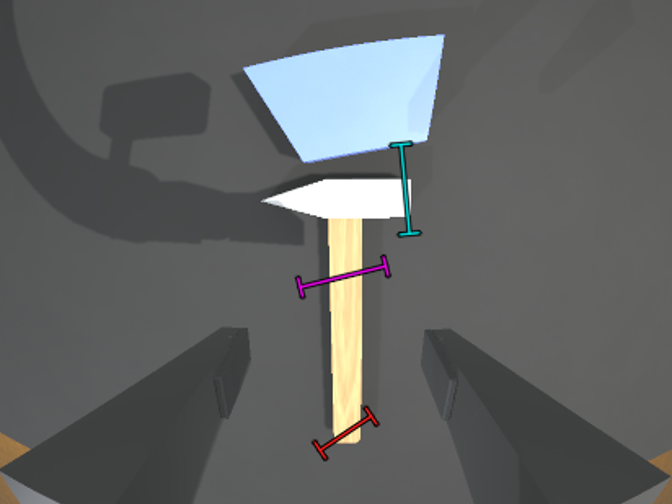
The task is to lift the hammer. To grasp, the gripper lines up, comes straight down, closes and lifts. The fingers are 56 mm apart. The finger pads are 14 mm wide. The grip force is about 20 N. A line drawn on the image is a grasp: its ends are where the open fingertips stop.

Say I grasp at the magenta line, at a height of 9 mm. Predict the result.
It's held firmly, and lifts cleanly.
